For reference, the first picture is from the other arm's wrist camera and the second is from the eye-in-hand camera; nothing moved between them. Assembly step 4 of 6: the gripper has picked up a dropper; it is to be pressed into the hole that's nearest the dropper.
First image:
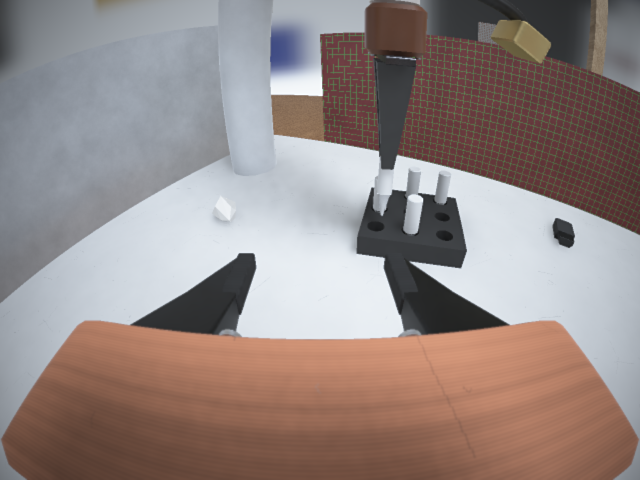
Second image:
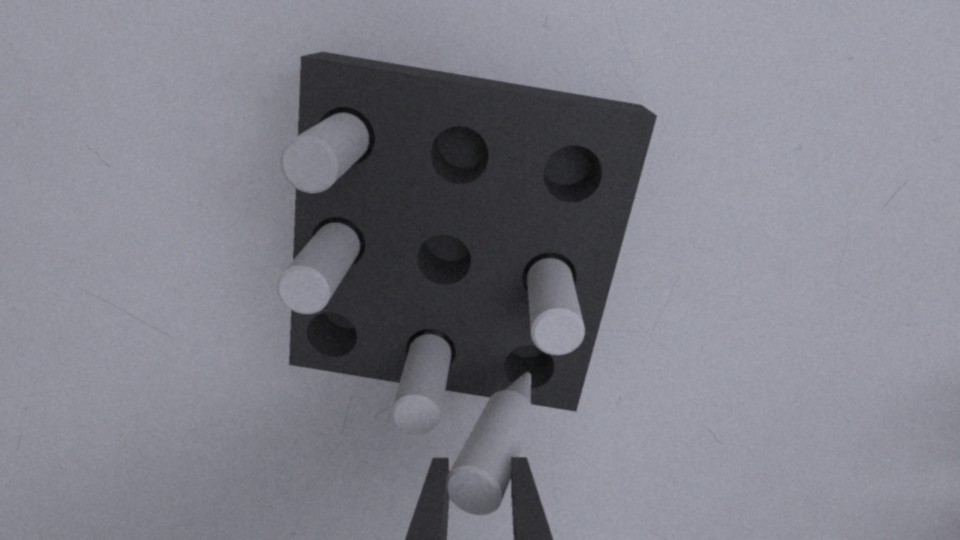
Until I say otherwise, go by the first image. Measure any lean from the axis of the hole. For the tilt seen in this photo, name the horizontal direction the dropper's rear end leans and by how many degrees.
Right, 2°

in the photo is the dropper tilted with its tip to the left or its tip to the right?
left

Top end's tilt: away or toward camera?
away

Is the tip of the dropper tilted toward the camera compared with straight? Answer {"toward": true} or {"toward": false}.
{"toward": true}

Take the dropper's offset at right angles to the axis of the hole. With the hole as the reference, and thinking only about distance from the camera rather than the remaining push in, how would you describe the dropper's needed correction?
Closer to the camera

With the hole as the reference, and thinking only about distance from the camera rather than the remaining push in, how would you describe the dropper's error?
Further from the camera than the target

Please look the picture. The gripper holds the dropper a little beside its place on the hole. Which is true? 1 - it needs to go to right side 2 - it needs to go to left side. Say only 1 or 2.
2

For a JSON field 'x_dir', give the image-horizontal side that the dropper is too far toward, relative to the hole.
right
